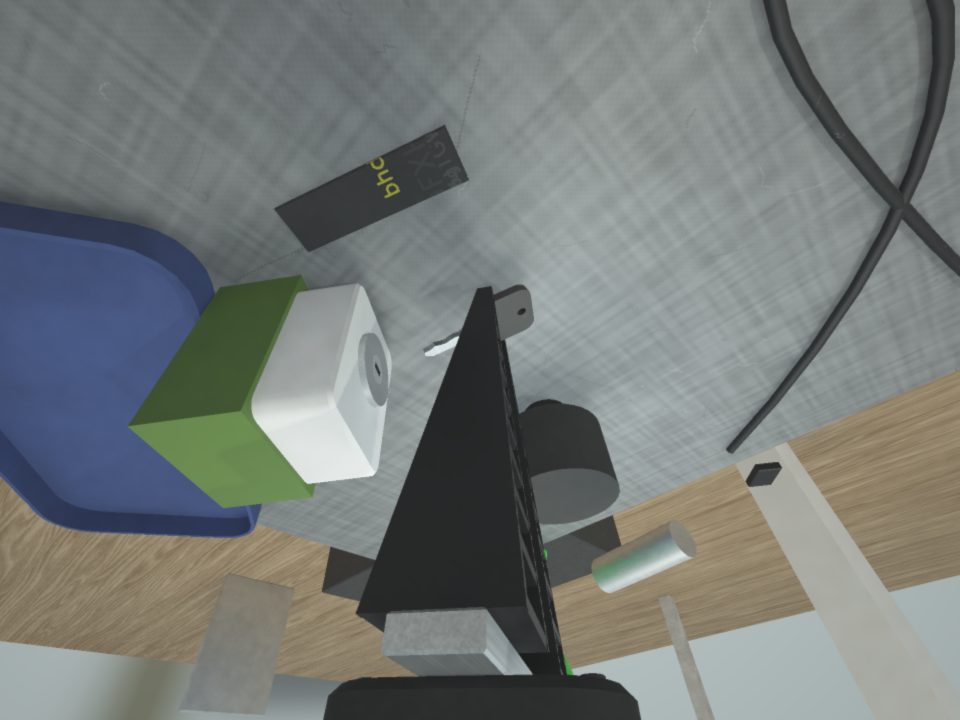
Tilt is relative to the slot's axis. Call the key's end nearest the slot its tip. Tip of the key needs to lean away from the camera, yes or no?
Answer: Yes
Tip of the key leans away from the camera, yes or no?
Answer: No
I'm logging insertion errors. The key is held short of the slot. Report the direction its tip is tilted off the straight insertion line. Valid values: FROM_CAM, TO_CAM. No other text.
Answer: TO_CAM
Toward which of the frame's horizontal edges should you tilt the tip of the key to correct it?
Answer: Toward the top edge
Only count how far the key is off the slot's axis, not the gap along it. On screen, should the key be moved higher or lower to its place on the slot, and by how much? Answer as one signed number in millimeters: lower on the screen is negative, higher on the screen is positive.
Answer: -4.4 mm
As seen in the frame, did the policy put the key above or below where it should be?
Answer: Above
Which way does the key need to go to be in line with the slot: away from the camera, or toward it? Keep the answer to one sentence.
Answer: It needs to go toward the camera.
